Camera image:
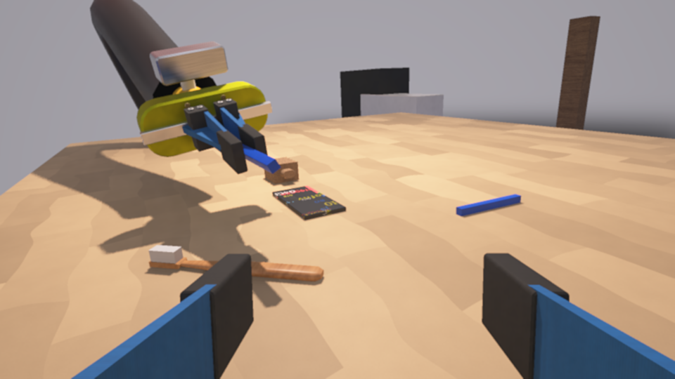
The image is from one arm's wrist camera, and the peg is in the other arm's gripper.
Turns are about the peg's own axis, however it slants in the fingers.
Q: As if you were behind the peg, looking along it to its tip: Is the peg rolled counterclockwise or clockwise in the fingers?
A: clockwise
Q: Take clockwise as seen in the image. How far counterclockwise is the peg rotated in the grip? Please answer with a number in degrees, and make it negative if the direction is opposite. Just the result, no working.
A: 20.1
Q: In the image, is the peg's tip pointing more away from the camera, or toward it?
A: toward
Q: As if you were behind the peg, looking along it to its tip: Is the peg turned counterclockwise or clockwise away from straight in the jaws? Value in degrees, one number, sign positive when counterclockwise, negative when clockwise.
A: -20.1
